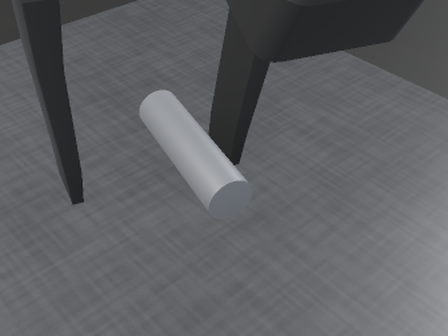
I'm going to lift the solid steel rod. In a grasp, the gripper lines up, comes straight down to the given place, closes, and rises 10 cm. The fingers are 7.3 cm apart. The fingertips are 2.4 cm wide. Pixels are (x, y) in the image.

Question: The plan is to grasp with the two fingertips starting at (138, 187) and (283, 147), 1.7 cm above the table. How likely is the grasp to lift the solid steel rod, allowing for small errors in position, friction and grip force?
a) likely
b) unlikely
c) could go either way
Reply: c
